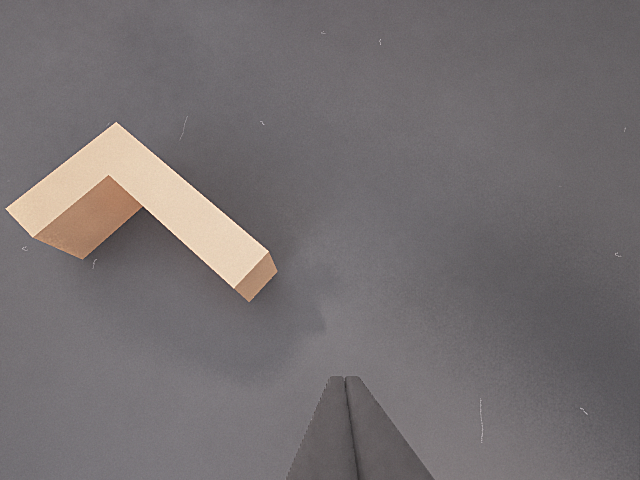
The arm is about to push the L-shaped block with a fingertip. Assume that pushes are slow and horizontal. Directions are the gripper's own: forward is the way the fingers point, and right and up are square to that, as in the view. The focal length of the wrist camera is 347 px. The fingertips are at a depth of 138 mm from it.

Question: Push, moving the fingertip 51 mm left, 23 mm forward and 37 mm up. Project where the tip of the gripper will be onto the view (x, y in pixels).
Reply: (224, 274)

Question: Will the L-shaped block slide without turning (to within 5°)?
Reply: Yes

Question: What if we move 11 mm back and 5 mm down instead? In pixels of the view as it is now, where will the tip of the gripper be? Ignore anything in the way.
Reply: (346, 413)

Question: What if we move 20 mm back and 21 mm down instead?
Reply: (347, 468)

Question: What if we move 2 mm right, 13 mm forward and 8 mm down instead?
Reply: (345, 379)

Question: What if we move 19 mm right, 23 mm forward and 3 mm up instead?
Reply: (381, 345)

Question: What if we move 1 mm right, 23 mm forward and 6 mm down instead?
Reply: (341, 362)
